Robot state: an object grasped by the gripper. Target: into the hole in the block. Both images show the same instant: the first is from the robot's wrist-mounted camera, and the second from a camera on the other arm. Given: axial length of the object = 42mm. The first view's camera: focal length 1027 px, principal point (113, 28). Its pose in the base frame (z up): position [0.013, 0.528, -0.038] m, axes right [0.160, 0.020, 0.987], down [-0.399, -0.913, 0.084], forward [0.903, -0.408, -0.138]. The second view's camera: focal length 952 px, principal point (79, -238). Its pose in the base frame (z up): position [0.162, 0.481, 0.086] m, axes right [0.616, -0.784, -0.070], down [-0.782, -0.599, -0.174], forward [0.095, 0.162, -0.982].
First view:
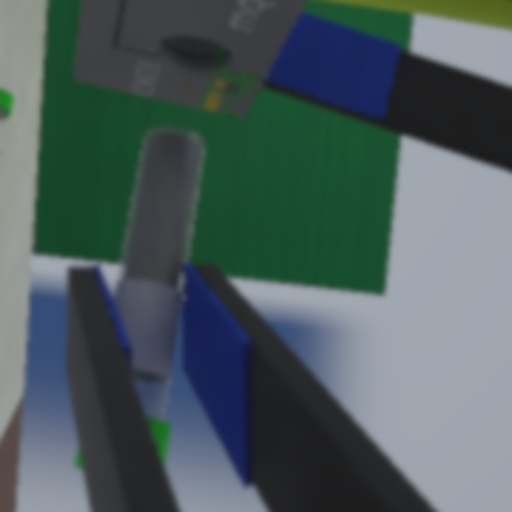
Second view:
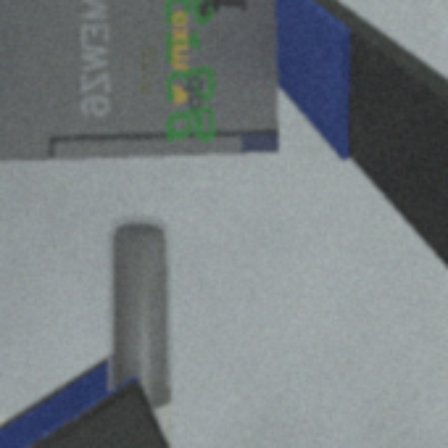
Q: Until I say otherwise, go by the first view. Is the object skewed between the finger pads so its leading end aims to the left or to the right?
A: right
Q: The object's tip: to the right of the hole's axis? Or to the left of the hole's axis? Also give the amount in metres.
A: left, 0.0004 m
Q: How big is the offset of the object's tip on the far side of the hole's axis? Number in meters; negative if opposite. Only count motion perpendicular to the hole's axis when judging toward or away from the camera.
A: 0.0013
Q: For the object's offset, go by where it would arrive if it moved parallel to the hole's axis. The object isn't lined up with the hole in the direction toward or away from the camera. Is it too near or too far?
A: Too far
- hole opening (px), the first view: (194, 56)
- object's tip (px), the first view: (175, 137)
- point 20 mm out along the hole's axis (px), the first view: (168, 194)
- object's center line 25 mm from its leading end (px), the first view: (143, 325)
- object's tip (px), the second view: (139, 224)
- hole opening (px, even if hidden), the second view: (128, 133)
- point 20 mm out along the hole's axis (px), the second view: (130, 293)
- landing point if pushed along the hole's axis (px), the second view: (138, 132)
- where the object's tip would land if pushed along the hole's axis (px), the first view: (190, 59)
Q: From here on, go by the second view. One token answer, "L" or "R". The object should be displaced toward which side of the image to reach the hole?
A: L
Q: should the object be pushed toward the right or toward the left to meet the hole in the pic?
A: toward the left
